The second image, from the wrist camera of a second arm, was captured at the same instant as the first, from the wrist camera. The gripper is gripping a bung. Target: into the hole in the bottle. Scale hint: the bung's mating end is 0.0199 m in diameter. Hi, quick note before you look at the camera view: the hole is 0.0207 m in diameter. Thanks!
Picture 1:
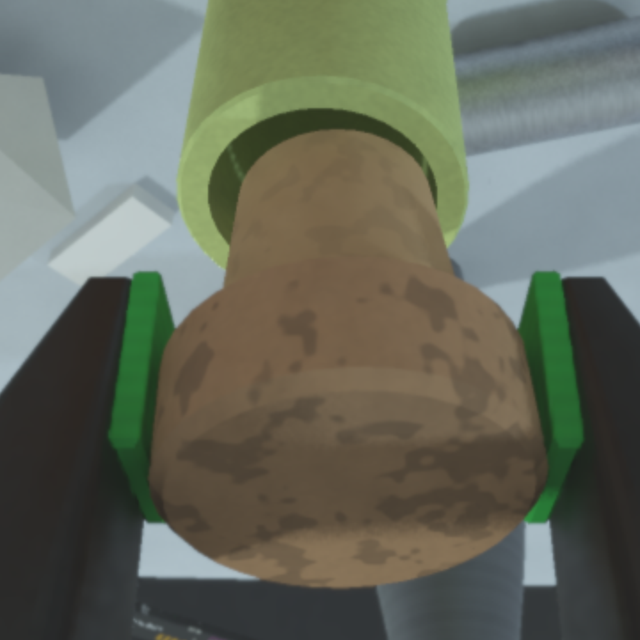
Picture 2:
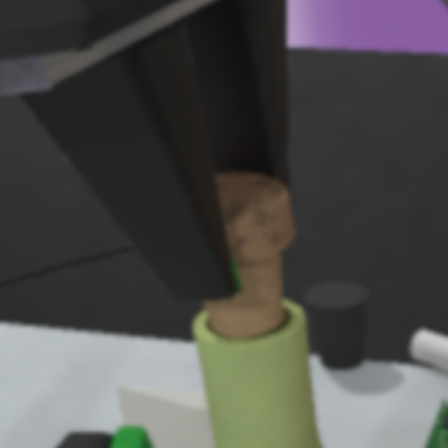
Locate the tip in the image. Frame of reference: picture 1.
(334, 207)

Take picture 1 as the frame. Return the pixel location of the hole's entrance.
(322, 203)

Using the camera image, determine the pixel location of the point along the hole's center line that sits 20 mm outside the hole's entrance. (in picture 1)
(318, 375)

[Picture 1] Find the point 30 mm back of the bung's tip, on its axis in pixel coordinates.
(349, 494)

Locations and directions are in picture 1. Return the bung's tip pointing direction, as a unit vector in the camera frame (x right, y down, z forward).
[-0.04, -0.76, 0.65]

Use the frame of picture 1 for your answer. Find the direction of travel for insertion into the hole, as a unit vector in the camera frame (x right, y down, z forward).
[0.00, -0.75, 0.66]

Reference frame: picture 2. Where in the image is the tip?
(247, 319)

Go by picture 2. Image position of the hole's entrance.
(249, 319)

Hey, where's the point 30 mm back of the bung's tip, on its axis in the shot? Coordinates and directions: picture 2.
(224, 197)

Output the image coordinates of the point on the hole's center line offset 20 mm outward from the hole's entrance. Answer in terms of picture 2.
(237, 239)

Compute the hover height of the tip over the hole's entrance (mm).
0.5 mm

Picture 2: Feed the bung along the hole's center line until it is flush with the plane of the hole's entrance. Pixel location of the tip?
(247, 321)

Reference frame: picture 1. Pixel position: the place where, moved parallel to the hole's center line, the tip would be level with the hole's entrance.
(335, 203)

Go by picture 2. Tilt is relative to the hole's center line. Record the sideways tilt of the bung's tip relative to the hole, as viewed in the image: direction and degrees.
Right, 2°

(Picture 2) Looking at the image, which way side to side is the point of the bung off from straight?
Right

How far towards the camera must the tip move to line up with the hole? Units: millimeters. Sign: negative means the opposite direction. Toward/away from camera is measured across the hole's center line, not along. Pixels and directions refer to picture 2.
-1.0

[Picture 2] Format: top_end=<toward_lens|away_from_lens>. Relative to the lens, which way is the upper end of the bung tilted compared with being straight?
top_end=toward_lens
